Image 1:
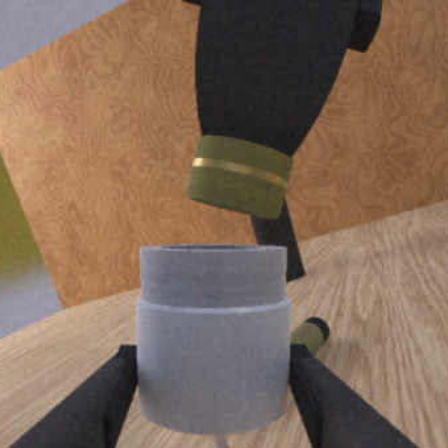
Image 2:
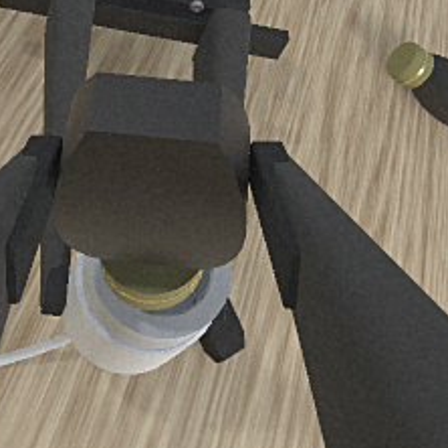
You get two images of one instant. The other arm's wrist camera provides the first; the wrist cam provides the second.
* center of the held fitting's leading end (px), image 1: [232, 208]
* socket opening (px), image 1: [213, 247]
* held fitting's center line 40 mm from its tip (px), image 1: [270, 45]
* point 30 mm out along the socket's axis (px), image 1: [213, 123]
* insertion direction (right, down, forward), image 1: [0.00, 0.98, 0.19]
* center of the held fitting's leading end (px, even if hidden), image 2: [152, 258]
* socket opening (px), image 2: [162, 262]
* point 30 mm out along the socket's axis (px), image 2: [196, 221]
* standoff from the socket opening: 9.7 mm
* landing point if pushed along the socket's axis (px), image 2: [143, 270]
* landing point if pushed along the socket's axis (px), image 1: [232, 246]
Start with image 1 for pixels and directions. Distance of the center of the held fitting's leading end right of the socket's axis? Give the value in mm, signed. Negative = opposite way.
4.8
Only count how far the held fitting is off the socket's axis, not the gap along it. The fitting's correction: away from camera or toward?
Toward the camera.
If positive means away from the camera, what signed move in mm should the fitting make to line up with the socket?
-2.7 mm
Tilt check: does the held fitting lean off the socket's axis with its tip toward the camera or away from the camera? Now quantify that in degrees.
toward, 1°
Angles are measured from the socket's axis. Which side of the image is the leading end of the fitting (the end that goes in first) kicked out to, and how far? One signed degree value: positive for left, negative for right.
13°
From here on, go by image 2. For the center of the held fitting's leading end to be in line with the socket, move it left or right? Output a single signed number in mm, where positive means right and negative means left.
5.0
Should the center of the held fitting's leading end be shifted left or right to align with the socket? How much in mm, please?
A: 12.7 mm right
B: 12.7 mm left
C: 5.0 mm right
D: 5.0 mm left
C
